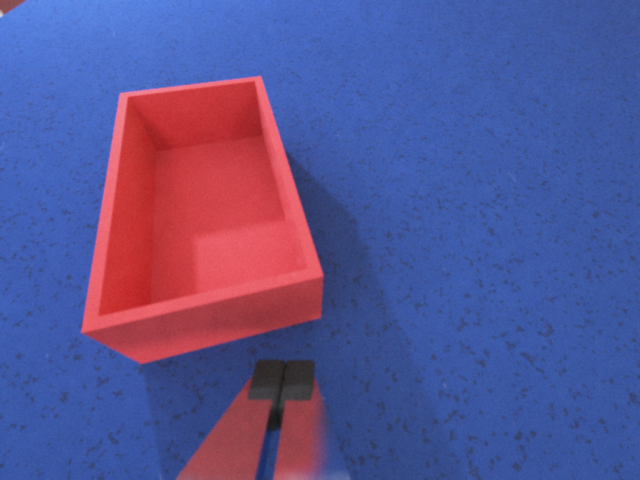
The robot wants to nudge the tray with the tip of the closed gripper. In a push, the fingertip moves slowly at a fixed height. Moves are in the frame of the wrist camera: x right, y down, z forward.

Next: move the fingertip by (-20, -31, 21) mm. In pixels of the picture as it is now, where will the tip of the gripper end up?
(244, 272)

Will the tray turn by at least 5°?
No

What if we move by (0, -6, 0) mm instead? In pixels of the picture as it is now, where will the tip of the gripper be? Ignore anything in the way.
(285, 351)

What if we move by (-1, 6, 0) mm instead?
(282, 386)

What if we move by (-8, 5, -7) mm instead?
(257, 395)
